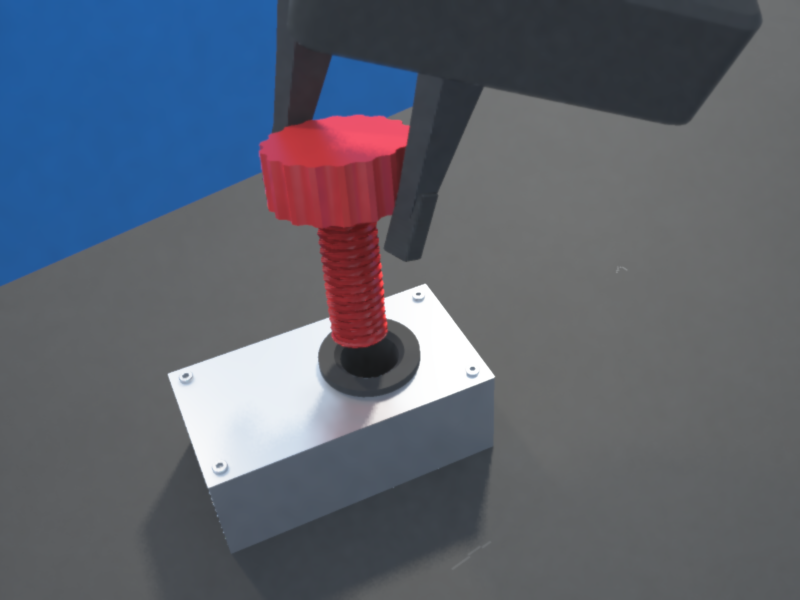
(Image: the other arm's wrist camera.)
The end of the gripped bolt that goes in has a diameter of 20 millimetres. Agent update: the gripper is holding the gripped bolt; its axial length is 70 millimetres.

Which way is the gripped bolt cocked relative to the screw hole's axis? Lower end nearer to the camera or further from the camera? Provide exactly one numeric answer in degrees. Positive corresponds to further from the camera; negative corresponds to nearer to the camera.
-13
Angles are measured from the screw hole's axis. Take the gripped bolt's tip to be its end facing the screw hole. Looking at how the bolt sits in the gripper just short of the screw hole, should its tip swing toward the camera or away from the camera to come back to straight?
Its tip should swing 13° away from the camera.
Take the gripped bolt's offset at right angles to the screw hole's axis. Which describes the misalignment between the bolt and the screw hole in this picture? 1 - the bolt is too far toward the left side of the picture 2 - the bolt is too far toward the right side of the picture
1
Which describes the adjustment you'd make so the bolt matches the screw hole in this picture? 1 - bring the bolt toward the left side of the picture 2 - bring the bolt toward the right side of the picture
2
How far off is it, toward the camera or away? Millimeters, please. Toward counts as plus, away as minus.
+0.9 mm
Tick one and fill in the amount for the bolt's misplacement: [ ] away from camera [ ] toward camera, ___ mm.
Toward camera, 0.9 mm
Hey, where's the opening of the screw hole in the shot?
(369, 352)
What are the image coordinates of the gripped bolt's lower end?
(359, 333)
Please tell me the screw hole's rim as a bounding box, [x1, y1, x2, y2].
[339, 331, 398, 373]
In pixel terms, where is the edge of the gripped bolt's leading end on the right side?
(385, 330)
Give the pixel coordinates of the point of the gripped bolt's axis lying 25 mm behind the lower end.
(352, 268)
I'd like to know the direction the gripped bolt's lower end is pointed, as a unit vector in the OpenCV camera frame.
[0.08, 0.87, 0.48]
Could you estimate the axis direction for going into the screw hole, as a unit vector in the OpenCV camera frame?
[0.06, 0.74, 0.67]
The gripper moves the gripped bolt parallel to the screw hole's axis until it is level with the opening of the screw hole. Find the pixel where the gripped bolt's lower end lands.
(362, 354)
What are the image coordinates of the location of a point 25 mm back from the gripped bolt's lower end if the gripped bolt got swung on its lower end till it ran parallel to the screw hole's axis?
(352, 278)
